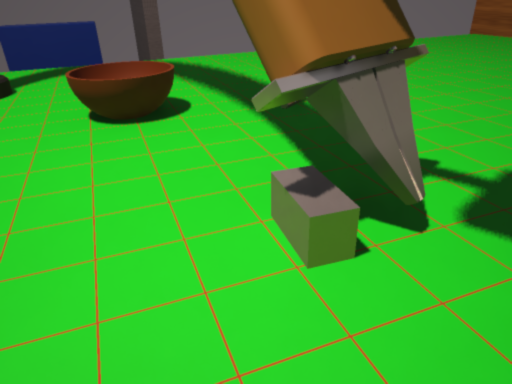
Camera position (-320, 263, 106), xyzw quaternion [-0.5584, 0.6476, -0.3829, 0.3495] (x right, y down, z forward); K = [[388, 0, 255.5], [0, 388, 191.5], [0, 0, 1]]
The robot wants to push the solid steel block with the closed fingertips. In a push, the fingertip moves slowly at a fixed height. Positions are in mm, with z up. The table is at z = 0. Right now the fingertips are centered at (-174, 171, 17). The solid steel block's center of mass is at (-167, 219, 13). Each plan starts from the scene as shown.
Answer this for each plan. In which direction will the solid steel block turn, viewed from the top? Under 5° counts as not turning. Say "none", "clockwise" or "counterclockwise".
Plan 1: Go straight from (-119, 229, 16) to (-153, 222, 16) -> none
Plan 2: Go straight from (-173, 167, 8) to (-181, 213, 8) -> clockwise
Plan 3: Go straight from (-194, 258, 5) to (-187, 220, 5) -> counterclockwise
